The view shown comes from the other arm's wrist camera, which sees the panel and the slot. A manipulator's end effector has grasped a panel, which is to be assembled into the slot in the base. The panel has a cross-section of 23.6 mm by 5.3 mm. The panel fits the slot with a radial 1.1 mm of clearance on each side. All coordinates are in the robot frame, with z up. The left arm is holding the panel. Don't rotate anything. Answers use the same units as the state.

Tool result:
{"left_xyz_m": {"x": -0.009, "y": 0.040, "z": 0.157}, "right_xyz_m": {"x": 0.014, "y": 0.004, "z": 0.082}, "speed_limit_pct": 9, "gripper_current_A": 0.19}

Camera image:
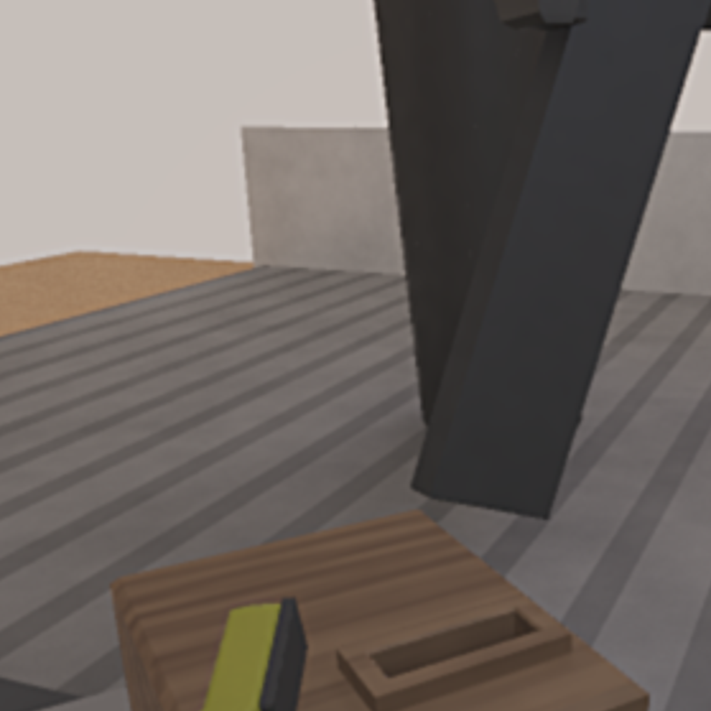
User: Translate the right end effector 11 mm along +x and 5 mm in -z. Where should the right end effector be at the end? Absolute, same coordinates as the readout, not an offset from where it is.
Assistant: {"x": 0.025, "y": 0.004, "z": 0.077}
